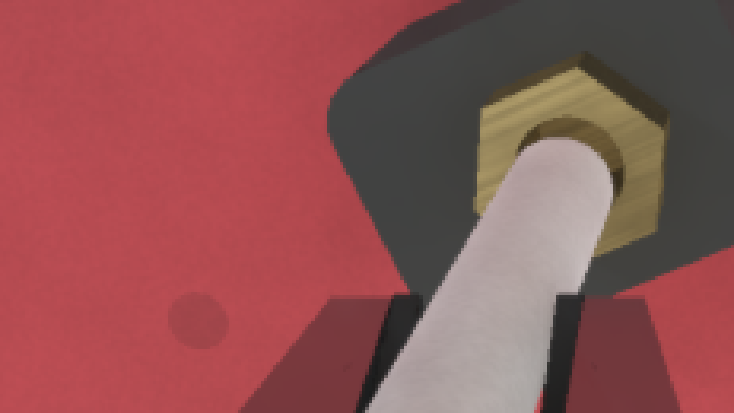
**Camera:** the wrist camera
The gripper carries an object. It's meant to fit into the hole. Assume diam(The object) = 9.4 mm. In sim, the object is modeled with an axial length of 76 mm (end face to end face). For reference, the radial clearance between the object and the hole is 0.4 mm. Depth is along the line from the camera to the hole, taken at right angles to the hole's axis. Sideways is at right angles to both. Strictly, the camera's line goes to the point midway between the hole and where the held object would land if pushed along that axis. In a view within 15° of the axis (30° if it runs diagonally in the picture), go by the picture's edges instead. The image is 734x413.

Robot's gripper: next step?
It's lined up and straight, so slide it straight in.
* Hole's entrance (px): [569, 171]
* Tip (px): [560, 189]
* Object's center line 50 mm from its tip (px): [468, 381]
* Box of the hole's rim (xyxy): [513, 116, 624, 224]
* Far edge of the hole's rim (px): [546, 219]
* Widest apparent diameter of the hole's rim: 112 px
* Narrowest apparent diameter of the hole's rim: 106 px
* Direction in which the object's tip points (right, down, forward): [0.01, -0.35, 0.93]
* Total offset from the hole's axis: 0.0 cm
